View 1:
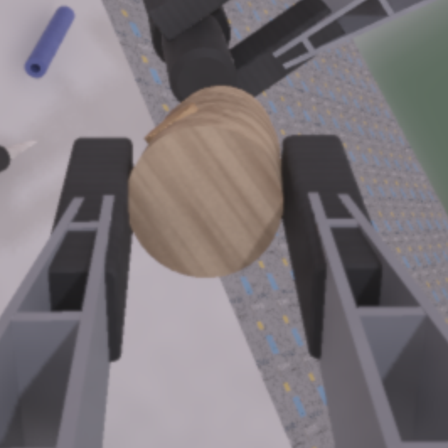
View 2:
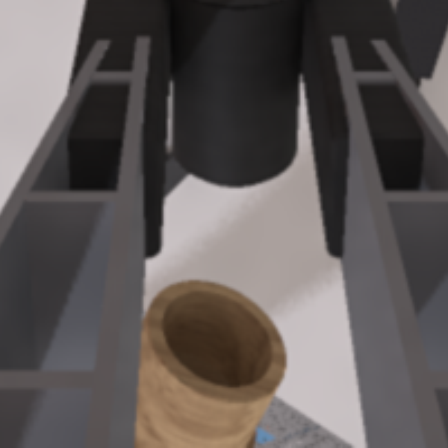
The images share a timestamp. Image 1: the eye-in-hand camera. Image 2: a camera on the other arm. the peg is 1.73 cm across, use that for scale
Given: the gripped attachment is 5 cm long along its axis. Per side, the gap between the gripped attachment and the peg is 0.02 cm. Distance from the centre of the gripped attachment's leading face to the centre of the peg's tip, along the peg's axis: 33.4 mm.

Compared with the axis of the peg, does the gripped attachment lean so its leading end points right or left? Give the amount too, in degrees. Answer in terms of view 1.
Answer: right, 6°
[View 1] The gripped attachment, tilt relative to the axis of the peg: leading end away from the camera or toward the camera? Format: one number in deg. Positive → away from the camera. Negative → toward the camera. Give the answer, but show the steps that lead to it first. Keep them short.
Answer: Leading end at (221, 137)
30 mm back along its center line: (212, 172)
If it were straight, that would be at (243, 215)
The difference has a component of 44.1 px toward the camera
At about 4.62 px/mm, that's 44.1 / 4.62 = 9.5 mm
Its back end leans asin(9.5 / 30) = 18° that way, so its leading end points away from the camera
Final answer: 18
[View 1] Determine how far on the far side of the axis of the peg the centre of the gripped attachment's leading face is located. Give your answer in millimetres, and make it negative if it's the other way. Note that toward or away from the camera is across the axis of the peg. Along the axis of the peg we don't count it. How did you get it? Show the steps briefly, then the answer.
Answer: View 1: leading end at (221, 137), peg at (204, 82)
View 2: leading end at (217, 337), peg at (234, 155)
Let g be the gap along the axis, d the offset away from view 1's camera, and s the offset to the right in view 1
s ≈ 0.4 mm
In view 1 it looks 12.4 mm out along the axis: 0.44 g + 0.9 d = 12.4
In view 2 it looks 26.7 mm out along the axis: 0.78 g - 0.23 d + 0.58 s = 26.7
Solving: g = 33.2 mm, d = -2.5 mm
Final answer: -2.5
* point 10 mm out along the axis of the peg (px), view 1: (209, 99)
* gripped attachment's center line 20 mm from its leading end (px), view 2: (174, 424)
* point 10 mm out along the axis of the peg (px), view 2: (233, 211)
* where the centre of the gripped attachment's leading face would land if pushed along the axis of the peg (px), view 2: (219, 160)
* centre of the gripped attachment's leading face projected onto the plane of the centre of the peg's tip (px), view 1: (203, 73)
